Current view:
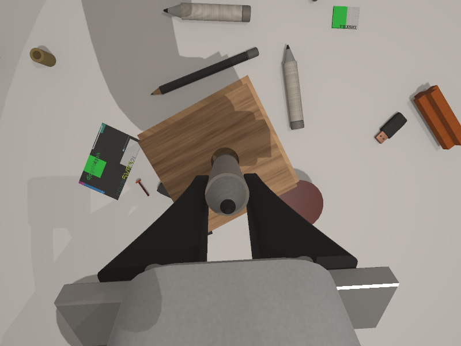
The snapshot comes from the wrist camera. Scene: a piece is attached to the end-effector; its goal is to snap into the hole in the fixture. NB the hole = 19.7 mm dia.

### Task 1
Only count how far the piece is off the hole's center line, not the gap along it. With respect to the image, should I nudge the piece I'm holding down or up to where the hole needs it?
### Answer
up
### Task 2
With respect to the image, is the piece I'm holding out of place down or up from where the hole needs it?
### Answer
down
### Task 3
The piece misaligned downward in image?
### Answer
Yes
